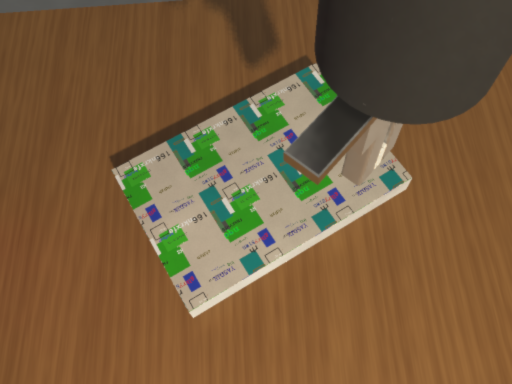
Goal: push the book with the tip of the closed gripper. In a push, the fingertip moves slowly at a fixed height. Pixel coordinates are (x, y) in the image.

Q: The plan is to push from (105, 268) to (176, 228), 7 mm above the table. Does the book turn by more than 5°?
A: No
